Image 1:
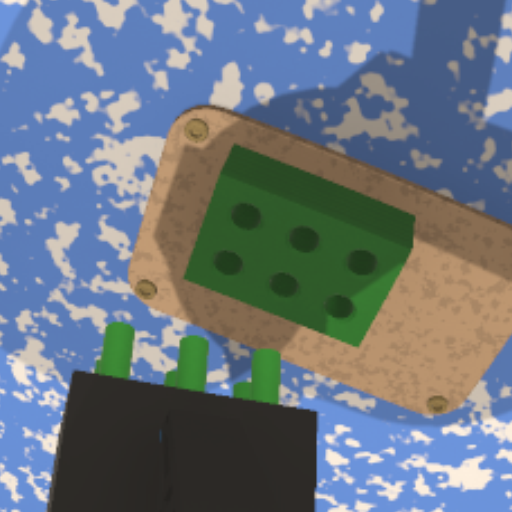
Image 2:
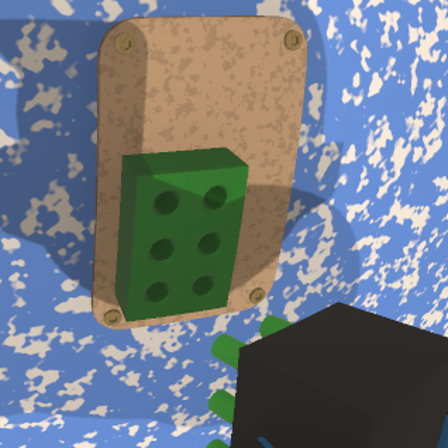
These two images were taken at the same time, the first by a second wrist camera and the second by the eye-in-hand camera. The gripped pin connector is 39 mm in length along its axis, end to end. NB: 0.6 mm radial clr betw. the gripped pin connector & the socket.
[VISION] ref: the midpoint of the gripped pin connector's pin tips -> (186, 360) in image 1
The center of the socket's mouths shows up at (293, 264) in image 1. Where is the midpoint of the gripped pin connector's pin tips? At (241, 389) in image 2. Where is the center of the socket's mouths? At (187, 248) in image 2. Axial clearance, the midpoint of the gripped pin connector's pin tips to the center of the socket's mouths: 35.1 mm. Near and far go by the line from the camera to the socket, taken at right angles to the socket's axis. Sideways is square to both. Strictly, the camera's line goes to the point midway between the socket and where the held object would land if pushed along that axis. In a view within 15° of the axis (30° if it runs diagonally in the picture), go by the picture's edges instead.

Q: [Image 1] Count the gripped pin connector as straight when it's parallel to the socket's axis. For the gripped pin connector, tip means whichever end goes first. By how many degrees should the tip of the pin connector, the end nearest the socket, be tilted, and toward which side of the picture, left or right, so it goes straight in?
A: 14° to the right
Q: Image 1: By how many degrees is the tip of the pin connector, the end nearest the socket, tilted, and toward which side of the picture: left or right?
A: 14° to the left
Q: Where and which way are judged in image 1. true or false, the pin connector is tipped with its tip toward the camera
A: true
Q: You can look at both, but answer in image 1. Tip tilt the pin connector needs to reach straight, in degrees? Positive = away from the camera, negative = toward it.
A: +17°
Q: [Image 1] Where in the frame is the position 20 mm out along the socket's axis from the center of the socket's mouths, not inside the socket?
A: (274, 328)
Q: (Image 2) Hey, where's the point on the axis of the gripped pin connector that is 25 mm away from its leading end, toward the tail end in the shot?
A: (335, 444)
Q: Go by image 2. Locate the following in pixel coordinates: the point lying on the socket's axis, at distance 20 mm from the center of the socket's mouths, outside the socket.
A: (220, 296)
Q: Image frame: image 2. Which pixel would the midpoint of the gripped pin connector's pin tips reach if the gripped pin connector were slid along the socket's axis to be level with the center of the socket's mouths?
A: (184, 291)
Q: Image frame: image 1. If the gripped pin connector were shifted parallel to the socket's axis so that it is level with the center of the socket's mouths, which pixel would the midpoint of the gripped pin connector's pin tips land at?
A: (232, 244)
